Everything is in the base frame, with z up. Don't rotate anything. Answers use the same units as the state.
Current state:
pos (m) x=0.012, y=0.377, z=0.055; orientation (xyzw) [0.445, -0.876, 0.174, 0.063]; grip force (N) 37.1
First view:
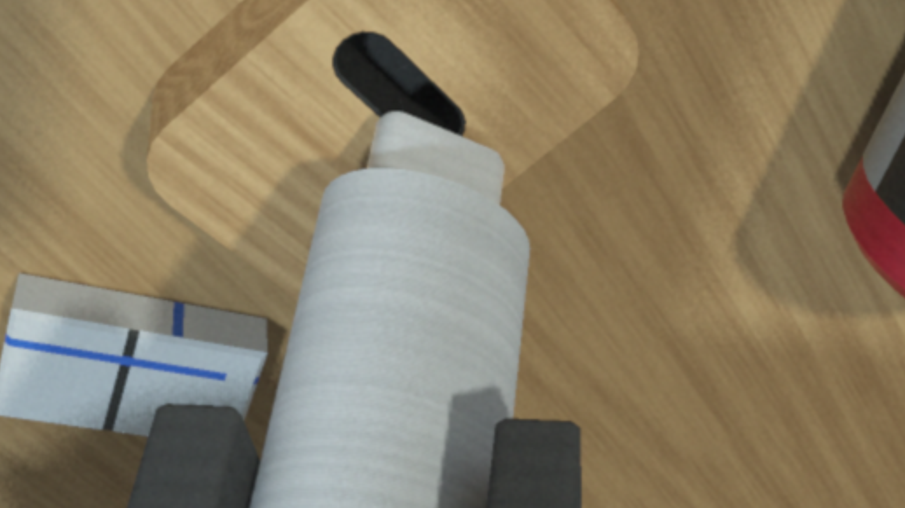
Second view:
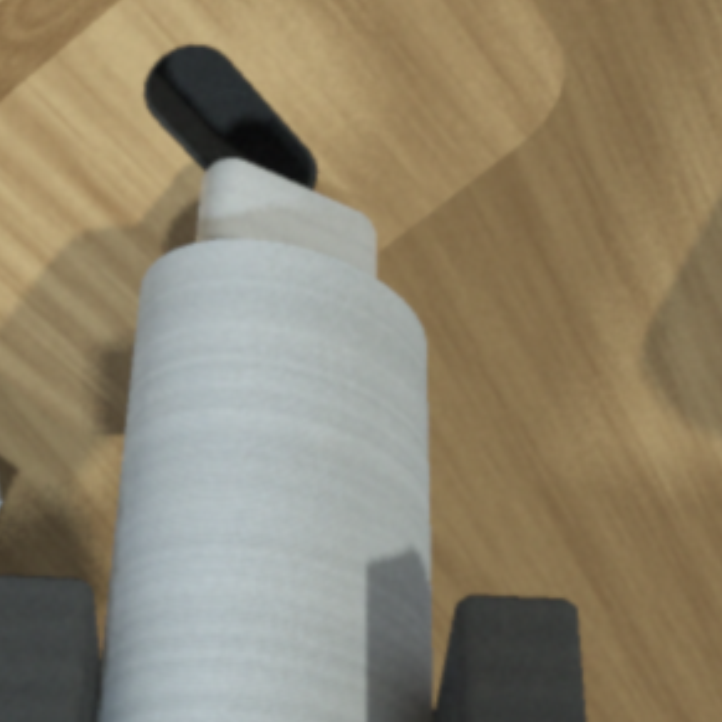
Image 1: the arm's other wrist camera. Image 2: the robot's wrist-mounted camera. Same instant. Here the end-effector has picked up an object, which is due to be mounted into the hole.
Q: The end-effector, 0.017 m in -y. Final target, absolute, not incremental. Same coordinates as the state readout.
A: x=0.012, y=0.360, z=0.055
